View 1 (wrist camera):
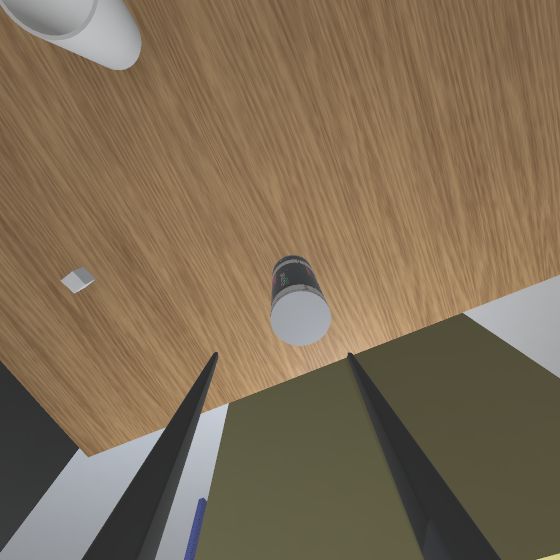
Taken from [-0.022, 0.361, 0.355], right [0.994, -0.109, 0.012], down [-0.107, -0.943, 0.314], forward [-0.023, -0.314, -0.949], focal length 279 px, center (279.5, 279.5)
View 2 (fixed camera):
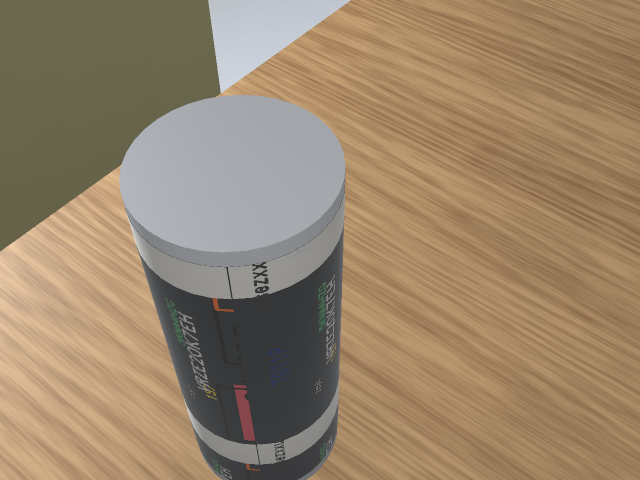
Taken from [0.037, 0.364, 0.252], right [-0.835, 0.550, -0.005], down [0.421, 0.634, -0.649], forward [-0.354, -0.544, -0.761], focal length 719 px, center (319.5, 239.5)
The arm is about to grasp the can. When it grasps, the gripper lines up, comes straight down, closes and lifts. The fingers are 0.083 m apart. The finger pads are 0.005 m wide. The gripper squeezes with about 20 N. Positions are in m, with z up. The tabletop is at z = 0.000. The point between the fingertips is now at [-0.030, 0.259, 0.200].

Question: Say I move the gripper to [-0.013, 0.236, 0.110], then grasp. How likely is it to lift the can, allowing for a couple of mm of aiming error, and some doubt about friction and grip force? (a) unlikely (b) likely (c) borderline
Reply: c

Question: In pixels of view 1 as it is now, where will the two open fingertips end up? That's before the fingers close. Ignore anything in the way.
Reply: [257, 320] and [342, 320]

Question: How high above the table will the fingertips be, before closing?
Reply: 0.110 m
